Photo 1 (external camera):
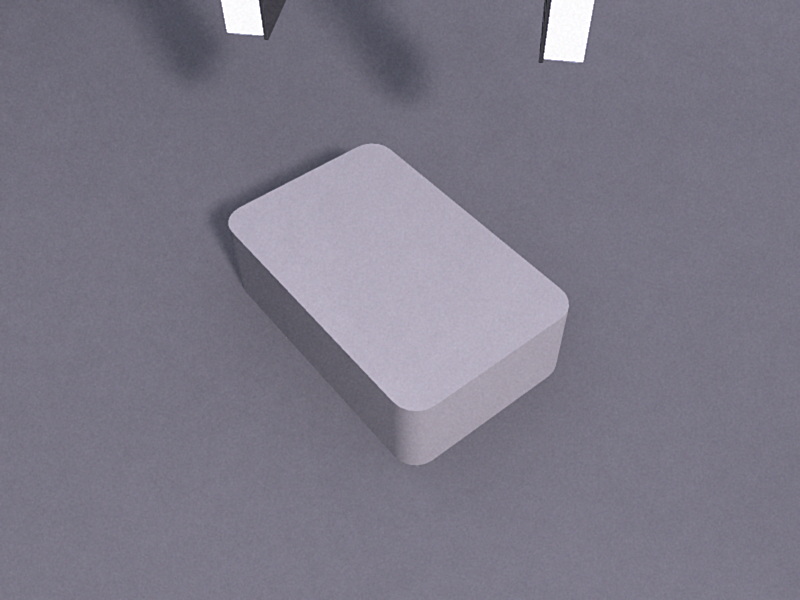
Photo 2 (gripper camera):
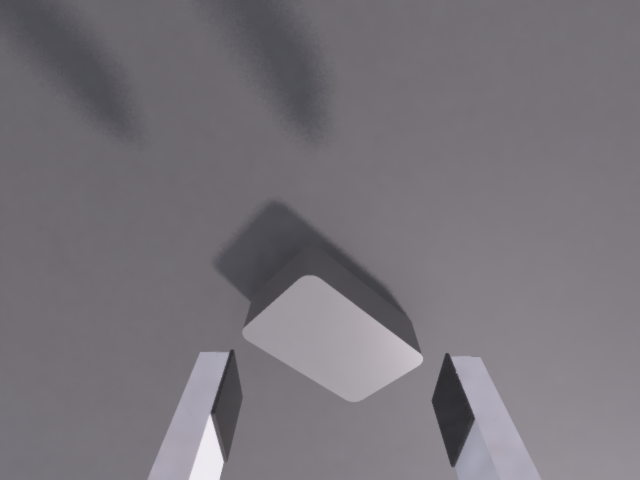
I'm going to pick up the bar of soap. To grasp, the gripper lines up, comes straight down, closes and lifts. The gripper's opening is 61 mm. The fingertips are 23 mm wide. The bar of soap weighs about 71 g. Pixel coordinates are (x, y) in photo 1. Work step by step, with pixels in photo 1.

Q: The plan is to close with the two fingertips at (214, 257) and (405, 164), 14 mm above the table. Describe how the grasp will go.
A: Way in: clear.
The fingers overlap it by 9 mm from their tips.
Width at the pads: 50 mm
Once gripped, the pads press on it head-on.
Weight: about 71 g
Center of mass: (391, 290), 33 mm horizontally from the middle of where it's gripped
The pads can hold that.
Answer: It's held firmly, and lifts cleanly.
